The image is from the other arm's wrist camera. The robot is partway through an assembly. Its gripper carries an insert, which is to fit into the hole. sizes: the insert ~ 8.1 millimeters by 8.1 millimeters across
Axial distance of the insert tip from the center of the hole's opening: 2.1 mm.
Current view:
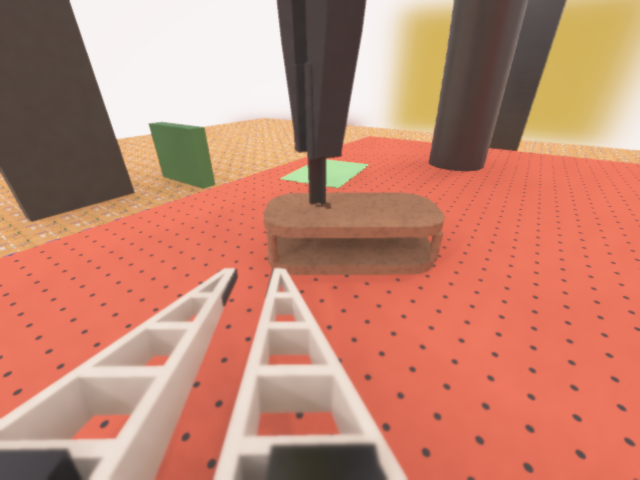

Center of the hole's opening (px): (323, 205)
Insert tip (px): (316, 202)
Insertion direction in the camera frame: [0.00, 0.87, 0.49]
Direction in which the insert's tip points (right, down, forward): [0.01, 0.77, 0.64]
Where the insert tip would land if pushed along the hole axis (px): (316, 205)
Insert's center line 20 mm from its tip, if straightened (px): (316, 166)
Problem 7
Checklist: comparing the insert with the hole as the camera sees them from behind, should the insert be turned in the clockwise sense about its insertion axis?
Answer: Yes
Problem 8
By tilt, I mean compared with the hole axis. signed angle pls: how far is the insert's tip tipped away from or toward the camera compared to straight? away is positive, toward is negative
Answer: +10°
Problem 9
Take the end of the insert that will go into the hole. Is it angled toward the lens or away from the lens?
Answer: Away from the lens
